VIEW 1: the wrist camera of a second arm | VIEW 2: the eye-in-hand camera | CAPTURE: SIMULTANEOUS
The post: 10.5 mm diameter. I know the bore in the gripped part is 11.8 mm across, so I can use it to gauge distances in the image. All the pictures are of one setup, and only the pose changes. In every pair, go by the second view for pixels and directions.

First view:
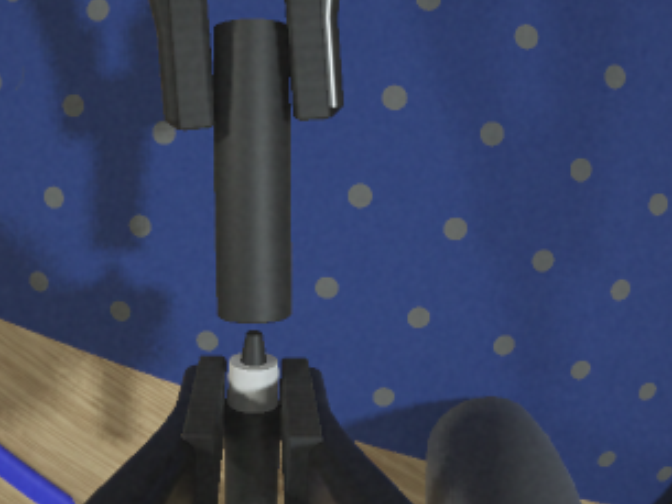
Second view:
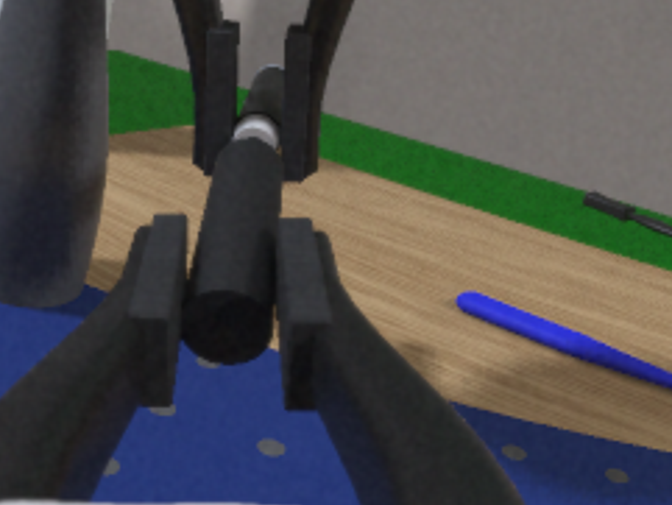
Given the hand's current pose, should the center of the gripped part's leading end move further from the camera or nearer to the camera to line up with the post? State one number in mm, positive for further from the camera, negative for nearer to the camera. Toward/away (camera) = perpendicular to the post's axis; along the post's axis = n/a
-1.7

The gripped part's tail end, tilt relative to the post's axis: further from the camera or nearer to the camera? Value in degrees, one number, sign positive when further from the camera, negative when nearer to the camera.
6

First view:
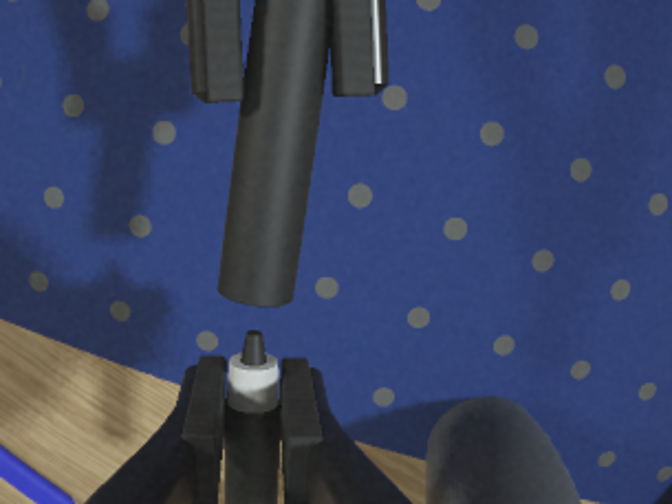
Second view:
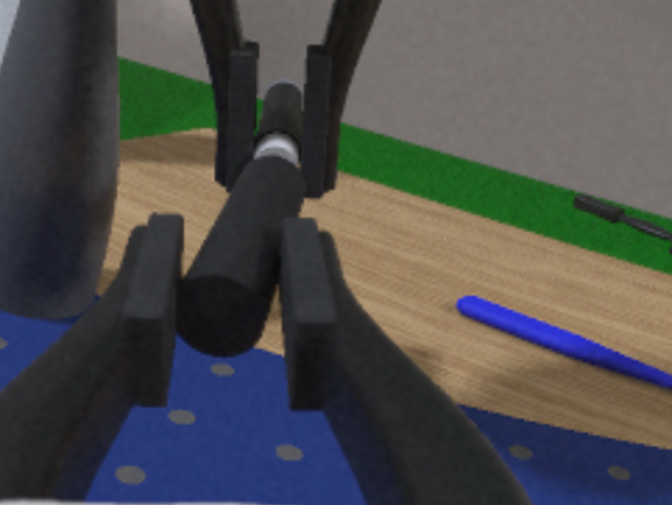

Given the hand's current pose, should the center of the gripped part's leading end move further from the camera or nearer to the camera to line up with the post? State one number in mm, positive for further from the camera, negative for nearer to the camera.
0.0

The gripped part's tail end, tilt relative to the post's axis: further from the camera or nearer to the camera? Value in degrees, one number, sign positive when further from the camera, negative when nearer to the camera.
1

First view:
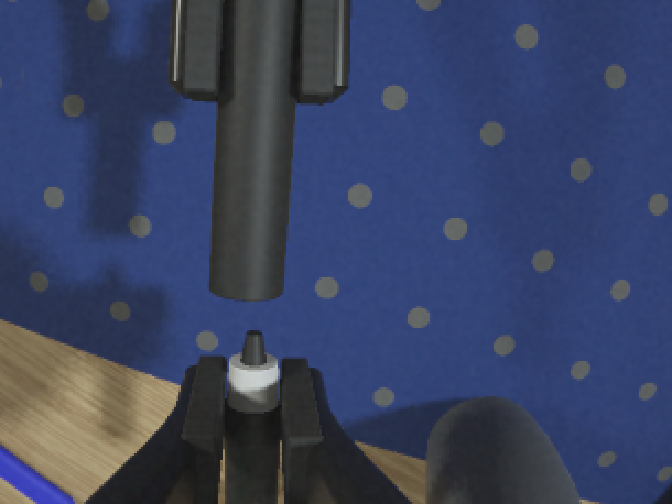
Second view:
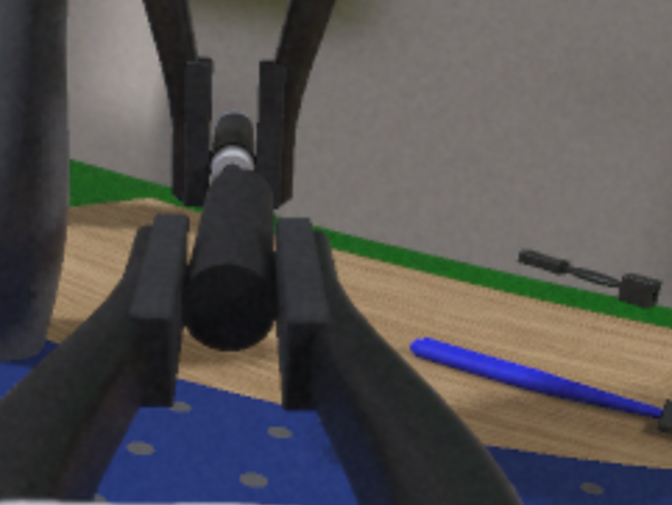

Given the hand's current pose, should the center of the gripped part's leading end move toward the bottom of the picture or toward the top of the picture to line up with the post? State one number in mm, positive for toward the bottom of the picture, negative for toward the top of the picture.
-2.5

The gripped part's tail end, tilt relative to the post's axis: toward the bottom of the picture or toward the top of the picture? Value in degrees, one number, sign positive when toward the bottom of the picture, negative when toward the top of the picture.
2
